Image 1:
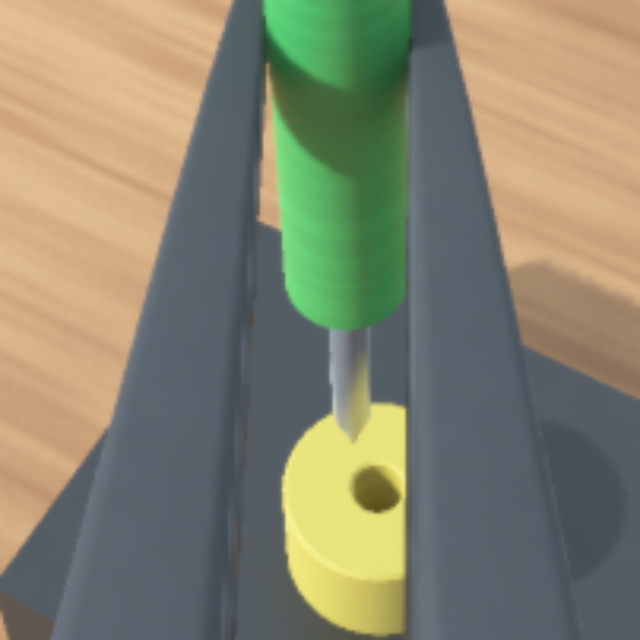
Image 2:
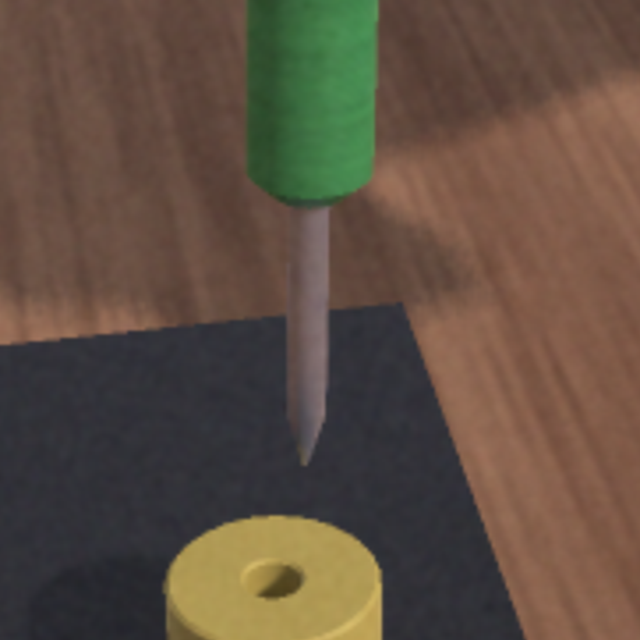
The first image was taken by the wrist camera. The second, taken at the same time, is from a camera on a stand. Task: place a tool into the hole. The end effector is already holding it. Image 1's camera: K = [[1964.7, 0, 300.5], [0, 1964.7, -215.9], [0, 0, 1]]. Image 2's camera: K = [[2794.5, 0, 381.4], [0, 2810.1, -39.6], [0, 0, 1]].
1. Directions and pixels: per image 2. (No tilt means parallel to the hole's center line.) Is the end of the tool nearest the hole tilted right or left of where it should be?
left
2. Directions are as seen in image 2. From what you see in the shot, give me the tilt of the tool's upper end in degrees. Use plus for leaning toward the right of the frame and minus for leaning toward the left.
2°
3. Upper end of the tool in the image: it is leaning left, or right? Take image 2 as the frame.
right
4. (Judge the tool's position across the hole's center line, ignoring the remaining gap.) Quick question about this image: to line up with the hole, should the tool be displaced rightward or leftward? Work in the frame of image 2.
It should be displaced leftward.
